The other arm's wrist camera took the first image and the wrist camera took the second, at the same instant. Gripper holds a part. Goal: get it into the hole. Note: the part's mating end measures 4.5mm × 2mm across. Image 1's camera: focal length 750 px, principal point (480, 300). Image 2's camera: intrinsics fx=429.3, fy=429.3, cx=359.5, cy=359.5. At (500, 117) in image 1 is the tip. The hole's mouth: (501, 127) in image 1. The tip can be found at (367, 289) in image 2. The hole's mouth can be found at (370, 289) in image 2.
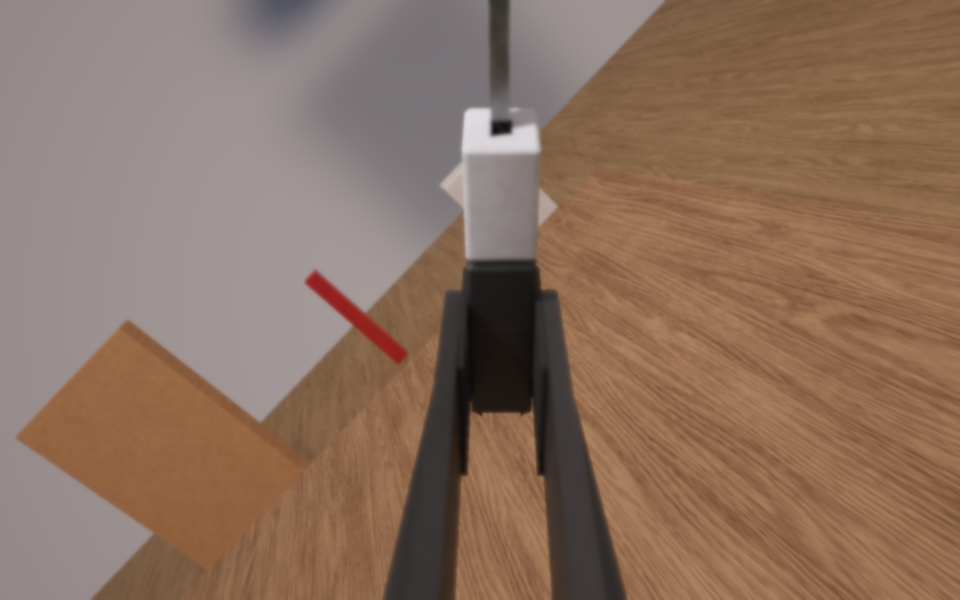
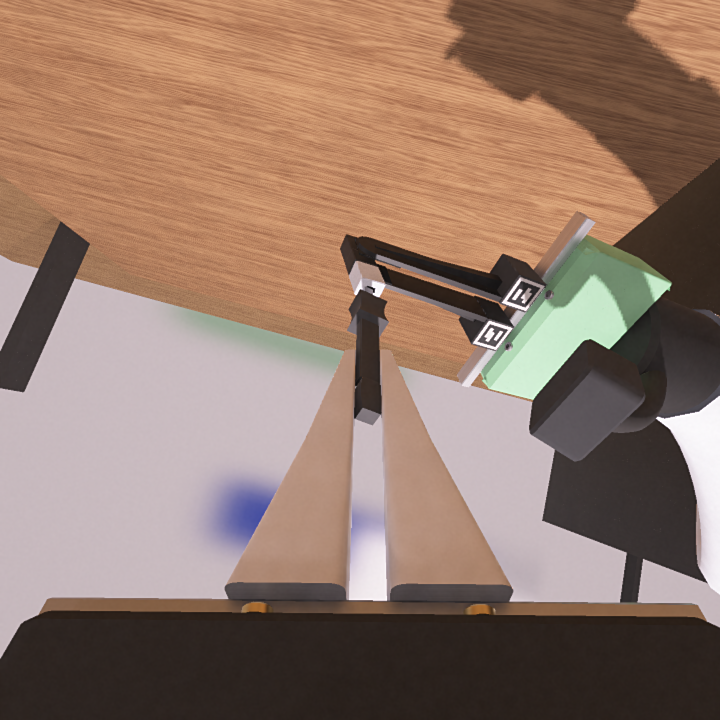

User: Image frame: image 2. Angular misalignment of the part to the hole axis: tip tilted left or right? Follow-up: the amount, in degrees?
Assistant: right, 9°
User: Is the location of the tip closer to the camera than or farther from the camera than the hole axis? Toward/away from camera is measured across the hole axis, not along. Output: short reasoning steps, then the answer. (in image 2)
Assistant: Image 2: tip at (367, 289), hole at (370, 289)
Image 1: tip at (500, 117), hole at (501, 127)
Let g be the gap along the axis, d the offset away from image 2's camera, and s the offset to the right in image 2
s ≈ -1.0 mm
In image 2 it looks -0.3 mm out along the axis: 0.57 g + 0.82 d = -0.3
In image 1 it looks 1.0 mm out along the axis: 0.91 g - 0.28 d - 0.3 s = 1.0
Solving: g = 0.5 mm, d = -0.7 mm
Final answer: closer
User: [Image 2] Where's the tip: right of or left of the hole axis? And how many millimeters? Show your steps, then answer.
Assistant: Tip at (367, 289), hole at (370, 289)
Gap along the axis ≈ 0.6 mm
Pushed straight in, it lands at (367, 288)
Its miss has a component of 2.4 px left
Scale that way ≈ 2.46 px/mm
Offset = 2.4 / 2.46 = 1.0 mm
Final answer: left, 1.0 mm
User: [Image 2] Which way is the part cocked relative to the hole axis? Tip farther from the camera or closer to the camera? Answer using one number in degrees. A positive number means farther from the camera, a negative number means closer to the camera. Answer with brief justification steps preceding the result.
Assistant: Tip at (367, 289)
50 mm back along its center line: (367, 365)
If it were straight, that would be at (399, 373)
The difference has a component of 15.8 px closer to the camera
At about 2.22 px/mm, that's 15.8 / 2.22 = 7.1 mm
Its rear end leans asin(7.1 / 50) = 8° that way, so its tip points farther from the camera
Final answer: 8
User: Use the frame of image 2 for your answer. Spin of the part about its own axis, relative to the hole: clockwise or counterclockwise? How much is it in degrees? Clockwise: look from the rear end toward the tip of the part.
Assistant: clockwise, 3°
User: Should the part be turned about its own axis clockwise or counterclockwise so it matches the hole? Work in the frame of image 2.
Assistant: counterclockwise
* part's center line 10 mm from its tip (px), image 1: (499, 22)
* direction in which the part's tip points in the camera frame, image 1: [0.02, 0.91, 0.42]
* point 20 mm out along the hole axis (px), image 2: (381, 318)
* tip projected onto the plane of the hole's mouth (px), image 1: (500, 122)
